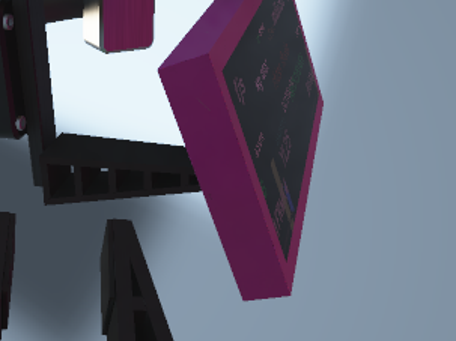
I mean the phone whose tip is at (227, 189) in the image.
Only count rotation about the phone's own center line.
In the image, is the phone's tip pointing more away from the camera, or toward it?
Toward
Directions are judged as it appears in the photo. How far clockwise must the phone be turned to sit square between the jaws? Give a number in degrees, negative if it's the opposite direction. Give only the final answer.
20
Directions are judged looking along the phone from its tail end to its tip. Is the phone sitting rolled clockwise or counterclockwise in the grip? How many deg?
Clockwise, 20°
